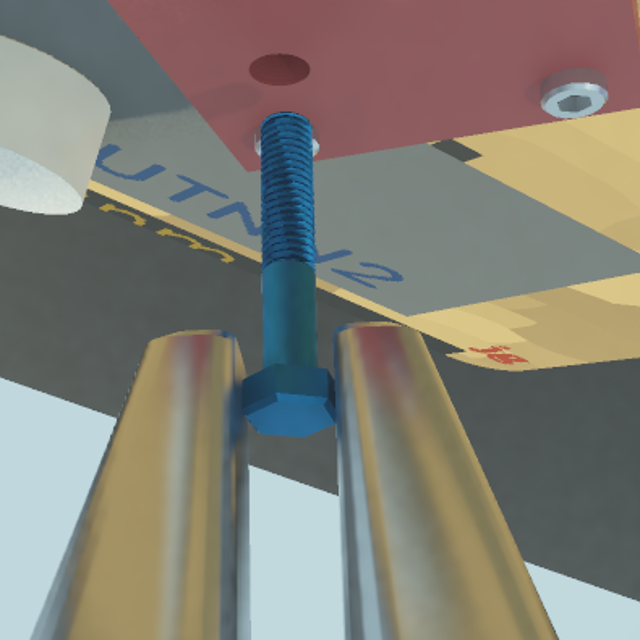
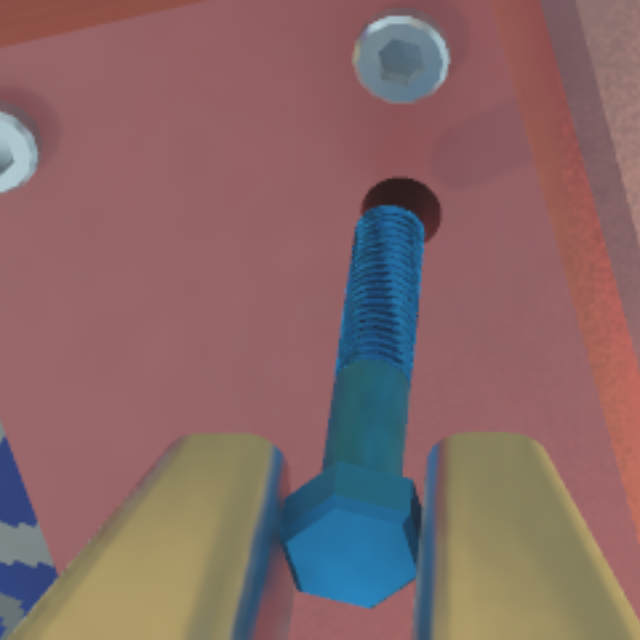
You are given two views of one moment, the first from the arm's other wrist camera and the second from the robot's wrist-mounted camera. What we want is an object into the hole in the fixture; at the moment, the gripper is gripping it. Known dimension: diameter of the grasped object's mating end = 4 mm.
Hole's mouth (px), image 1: [279, 70]
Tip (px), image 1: [286, 126]
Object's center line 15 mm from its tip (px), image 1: [289, 297]
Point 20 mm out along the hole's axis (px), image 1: [287, 317]
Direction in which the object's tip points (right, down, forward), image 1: [-0.05, -0.92, 0.39]
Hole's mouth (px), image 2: [401, 213]
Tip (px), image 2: [389, 232]
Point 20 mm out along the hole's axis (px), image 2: [371, 403]
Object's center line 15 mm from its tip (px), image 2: [368, 415]
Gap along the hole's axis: 4.2 mm
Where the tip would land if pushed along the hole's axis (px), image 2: [395, 197]
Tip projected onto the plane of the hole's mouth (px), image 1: [284, 76]
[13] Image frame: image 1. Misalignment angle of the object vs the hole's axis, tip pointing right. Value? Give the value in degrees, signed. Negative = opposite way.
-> +0.8
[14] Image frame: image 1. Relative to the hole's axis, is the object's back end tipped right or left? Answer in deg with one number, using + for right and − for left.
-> -0.8
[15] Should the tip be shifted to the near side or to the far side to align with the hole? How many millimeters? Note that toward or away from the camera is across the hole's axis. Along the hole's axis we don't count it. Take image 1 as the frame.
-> 1.0 mm to the near side
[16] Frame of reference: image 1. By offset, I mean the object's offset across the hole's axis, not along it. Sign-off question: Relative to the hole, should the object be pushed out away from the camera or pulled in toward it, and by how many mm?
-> In toward the camera, 1.0 mm
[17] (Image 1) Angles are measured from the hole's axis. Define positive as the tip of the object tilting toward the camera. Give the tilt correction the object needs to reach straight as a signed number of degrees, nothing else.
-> 8.9
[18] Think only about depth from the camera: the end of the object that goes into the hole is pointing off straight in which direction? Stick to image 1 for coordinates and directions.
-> Away from the camera
